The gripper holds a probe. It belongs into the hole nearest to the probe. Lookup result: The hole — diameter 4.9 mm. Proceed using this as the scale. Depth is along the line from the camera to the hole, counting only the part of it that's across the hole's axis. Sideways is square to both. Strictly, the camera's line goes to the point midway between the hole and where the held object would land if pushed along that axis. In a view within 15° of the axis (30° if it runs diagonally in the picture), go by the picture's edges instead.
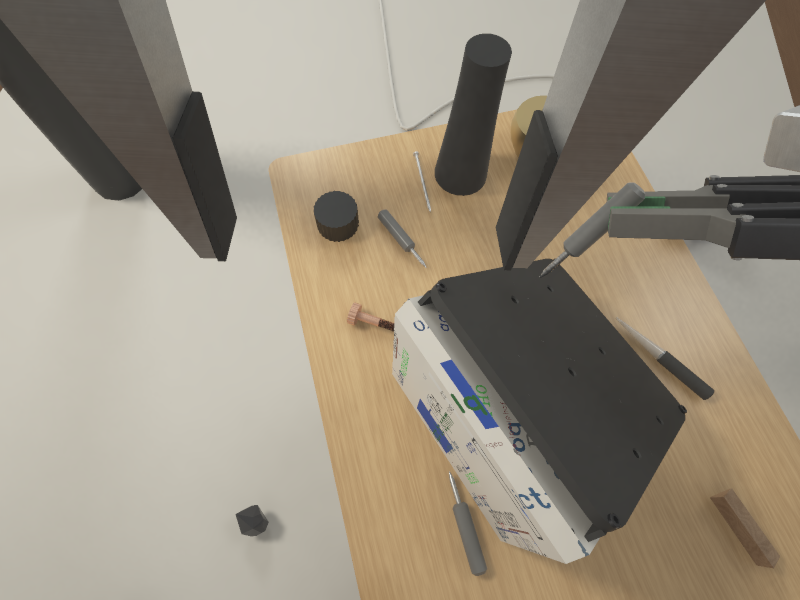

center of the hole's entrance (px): (514, 299)
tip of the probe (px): (539, 277)
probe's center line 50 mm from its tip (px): (605, 218)
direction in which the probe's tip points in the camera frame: [-0.54, 0.61, 0.58]
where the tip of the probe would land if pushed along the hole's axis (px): (515, 299)
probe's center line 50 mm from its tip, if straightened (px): (605, 218)
